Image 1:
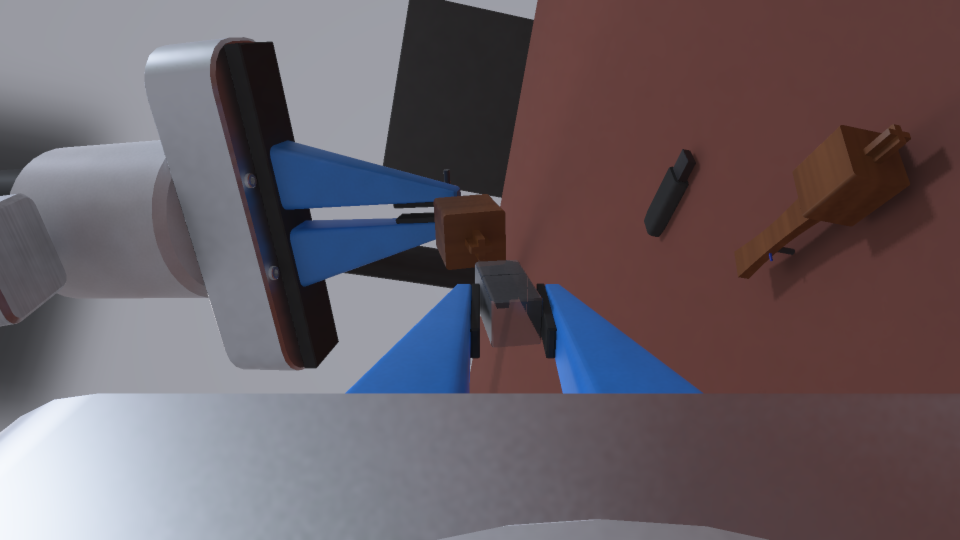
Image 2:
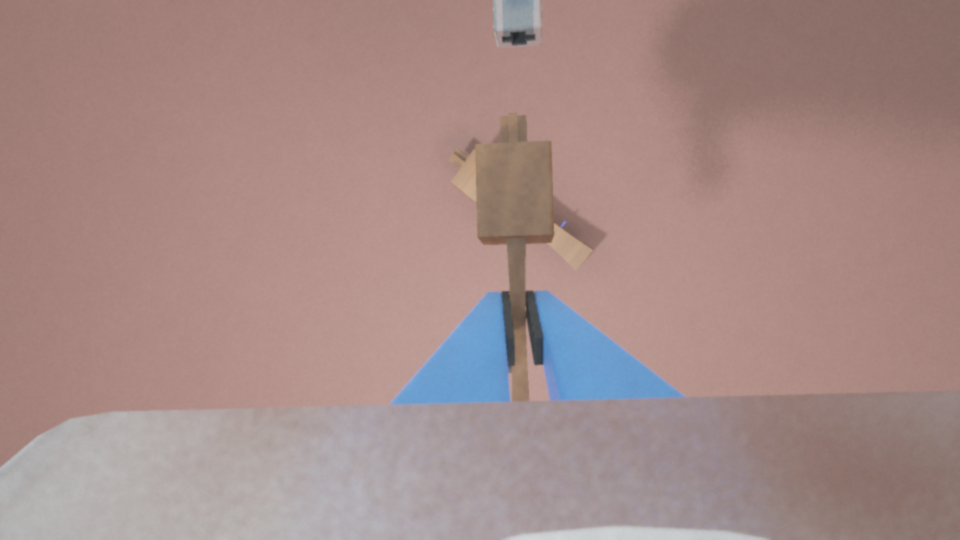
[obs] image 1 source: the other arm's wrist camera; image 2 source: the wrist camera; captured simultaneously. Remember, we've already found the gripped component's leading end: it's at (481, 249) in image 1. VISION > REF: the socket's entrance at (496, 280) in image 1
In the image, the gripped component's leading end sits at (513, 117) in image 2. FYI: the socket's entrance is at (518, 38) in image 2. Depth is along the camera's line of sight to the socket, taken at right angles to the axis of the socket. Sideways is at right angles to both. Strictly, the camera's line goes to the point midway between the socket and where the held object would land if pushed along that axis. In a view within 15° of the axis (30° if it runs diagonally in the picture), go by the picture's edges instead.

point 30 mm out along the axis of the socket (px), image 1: (478, 242)
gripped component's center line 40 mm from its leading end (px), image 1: (456, 212)
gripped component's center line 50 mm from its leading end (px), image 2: (518, 331)
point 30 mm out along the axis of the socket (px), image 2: (522, 166)
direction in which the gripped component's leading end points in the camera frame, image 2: [-0.02, -1.00, 0.06]
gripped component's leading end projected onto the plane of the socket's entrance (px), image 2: (510, 37)
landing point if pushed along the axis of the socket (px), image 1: (493, 274)
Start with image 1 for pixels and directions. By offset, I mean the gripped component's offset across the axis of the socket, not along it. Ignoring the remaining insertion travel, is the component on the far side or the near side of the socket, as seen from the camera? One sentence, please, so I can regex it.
It is on the near side.
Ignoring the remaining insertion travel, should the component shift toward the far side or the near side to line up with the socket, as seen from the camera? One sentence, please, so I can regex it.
It should shift toward the far side.
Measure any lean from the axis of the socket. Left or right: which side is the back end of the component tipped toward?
Left
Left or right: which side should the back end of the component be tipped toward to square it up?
Right
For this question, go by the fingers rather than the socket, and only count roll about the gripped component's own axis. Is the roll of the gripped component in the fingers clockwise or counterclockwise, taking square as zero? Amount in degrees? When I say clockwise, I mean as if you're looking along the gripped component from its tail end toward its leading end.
counterclockwise, 4.0 deg
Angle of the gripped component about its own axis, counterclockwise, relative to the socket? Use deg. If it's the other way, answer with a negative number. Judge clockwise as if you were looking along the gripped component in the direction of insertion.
-1.7
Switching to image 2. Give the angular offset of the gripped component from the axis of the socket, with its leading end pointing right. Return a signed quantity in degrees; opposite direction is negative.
0.1
